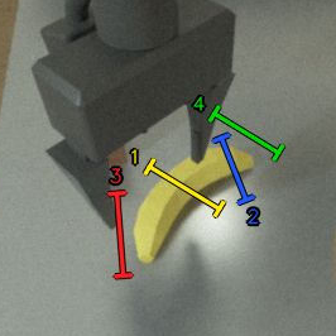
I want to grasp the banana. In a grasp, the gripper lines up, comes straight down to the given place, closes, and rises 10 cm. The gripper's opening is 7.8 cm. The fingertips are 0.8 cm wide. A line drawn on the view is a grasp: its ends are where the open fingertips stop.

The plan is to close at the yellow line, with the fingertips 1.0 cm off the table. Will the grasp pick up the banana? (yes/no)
yes
